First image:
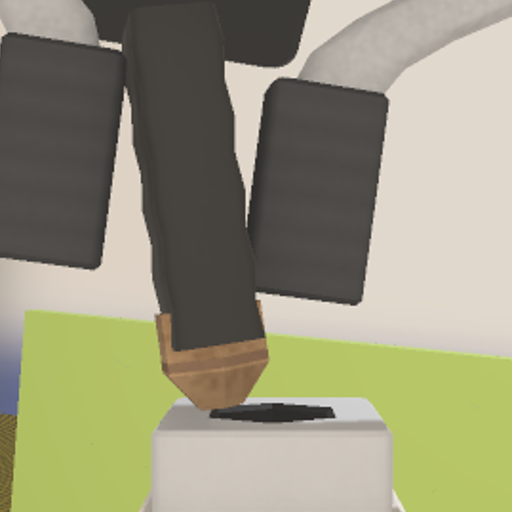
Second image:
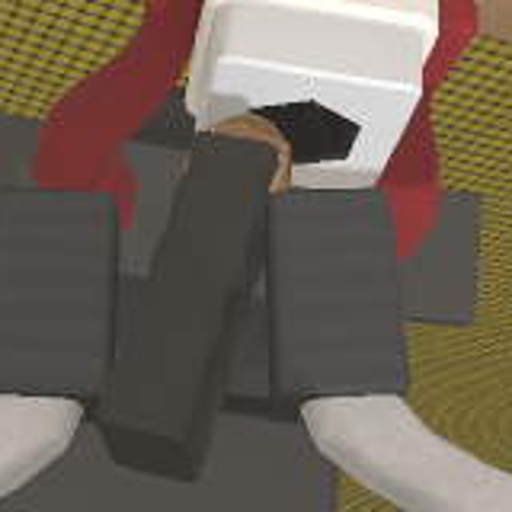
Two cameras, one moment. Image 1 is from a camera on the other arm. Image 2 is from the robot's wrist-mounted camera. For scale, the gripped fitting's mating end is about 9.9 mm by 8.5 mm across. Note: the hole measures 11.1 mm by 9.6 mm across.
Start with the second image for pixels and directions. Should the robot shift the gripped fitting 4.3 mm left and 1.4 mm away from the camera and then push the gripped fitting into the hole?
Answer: Not yet. That move goes the wrong way. Tilt the gripped fitting's rear end 8° right, pivoting on its tip. Turn it 13° clockwise, as seen from its rear end. Move the gripped fitting 4.3 mm right and 1.4 mm away from the camera. Then push it straight in.
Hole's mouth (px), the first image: (272, 412)
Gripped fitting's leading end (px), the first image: (220, 405)
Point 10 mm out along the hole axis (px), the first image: (272, 294)
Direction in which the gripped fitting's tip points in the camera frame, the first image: [0.14, 0.99, 0.02]
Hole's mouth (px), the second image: (299, 134)
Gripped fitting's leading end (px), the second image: (253, 125)
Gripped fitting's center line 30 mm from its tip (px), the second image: (159, 420)
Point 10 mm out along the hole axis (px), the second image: (290, 227)
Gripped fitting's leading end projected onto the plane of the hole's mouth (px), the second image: (253, 121)
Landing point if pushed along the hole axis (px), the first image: (220, 410)
